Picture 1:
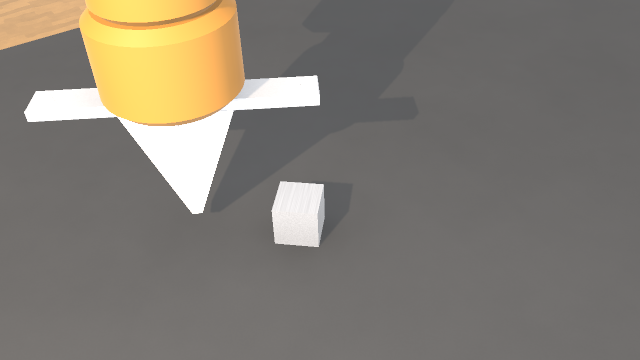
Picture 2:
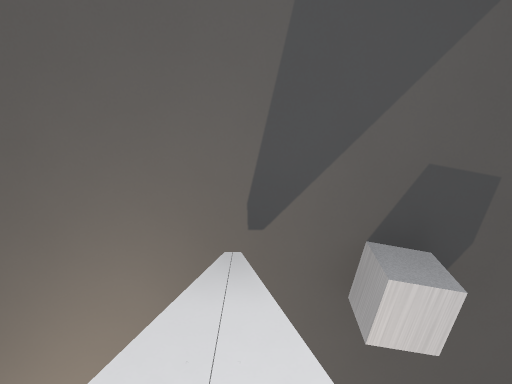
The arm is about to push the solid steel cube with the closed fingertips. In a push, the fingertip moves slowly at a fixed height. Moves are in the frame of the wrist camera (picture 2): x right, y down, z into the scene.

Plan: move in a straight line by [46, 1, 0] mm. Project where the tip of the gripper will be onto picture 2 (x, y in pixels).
[380, 267]

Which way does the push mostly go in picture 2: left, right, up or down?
right

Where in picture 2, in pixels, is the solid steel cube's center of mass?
[400, 295]

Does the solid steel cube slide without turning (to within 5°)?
No.

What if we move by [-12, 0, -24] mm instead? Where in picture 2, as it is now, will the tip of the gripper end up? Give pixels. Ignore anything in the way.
[179, 282]

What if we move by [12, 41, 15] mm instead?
[270, 369]
